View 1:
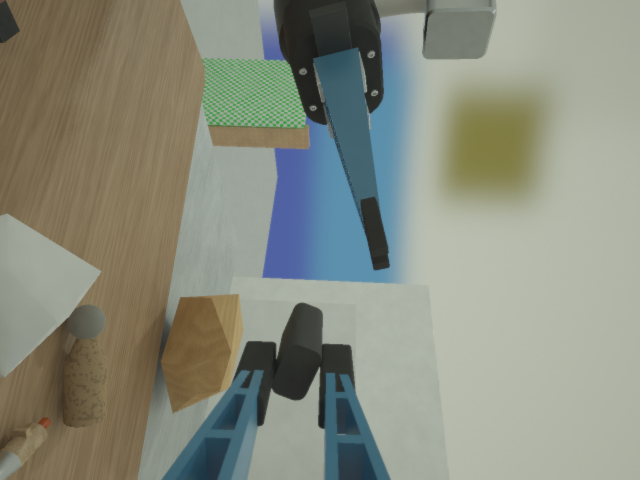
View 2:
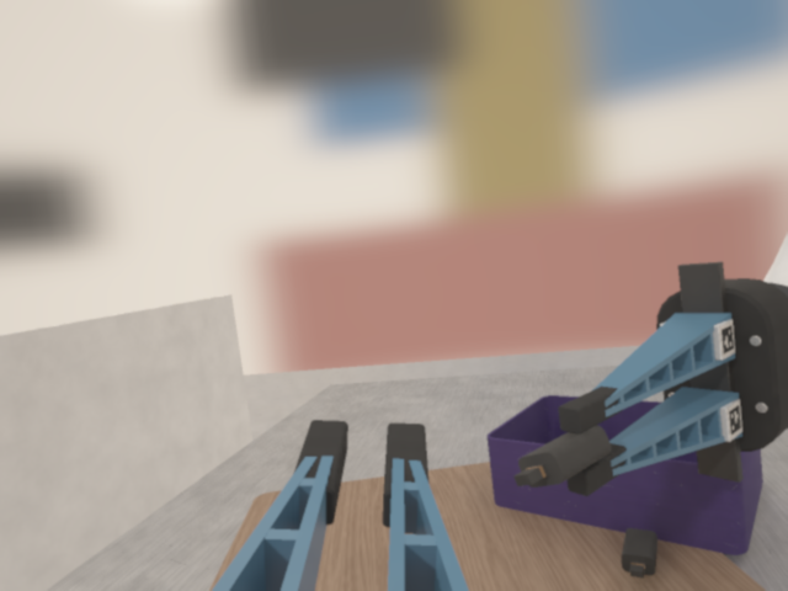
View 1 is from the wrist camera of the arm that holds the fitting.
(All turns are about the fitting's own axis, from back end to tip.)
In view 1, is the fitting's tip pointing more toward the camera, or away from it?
Away
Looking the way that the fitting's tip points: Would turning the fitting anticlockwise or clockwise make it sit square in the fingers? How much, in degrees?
Anticlockwise, 21 degrees
